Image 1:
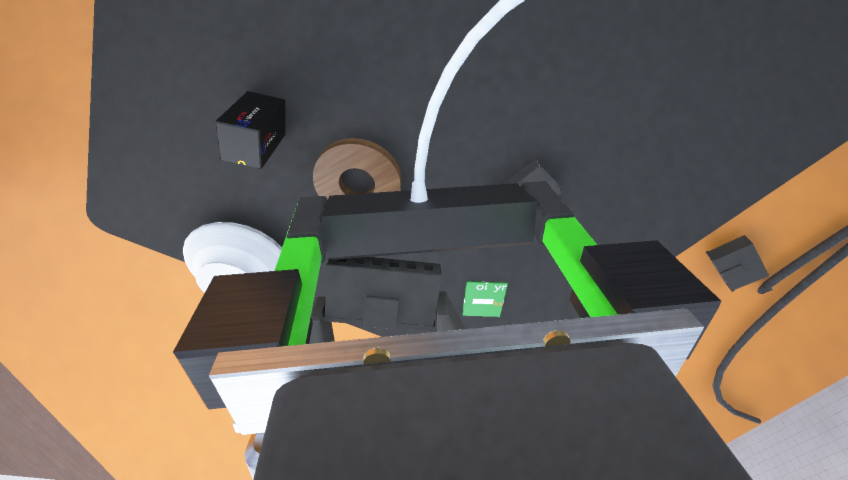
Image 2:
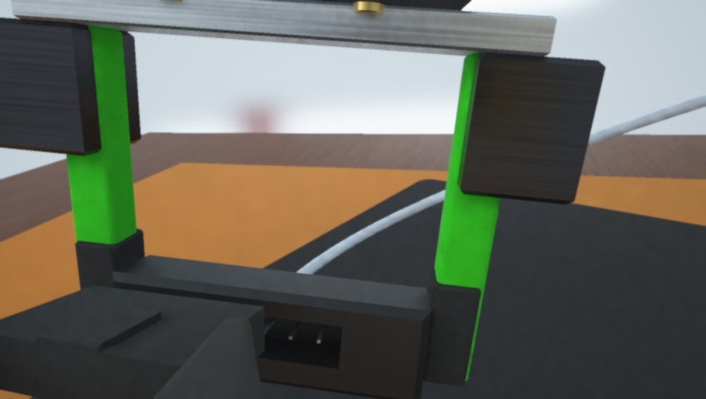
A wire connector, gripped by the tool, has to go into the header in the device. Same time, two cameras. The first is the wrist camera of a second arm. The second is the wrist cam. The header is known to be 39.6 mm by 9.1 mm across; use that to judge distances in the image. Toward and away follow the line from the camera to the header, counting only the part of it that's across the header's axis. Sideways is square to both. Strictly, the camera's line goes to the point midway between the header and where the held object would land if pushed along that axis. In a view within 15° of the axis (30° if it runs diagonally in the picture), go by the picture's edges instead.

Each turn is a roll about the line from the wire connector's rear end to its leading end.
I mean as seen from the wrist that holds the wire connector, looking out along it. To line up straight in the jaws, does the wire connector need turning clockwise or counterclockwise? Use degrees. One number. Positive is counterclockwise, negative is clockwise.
0
